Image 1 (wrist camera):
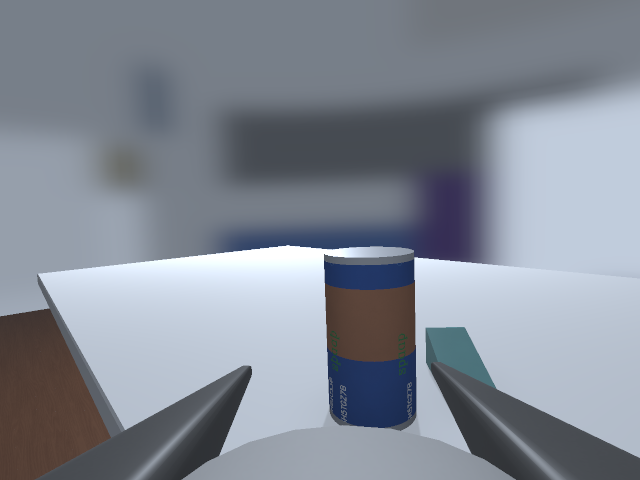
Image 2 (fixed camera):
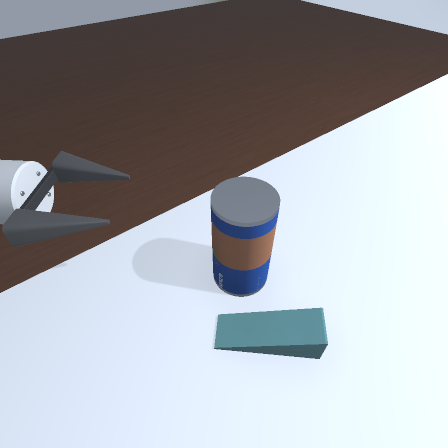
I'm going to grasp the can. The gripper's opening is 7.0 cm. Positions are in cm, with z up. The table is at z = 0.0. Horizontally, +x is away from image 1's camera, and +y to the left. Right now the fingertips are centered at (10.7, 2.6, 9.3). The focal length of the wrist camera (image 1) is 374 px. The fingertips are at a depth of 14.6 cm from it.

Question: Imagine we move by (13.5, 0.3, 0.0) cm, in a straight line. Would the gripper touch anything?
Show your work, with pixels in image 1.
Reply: Path of the gripper's tip: (340, 368) to (327, 291)
Height above the table: 9.3 cm to 9.3 cm
After 10.4 cm, a finger hits the can at (381, 299).
Answer: Yes
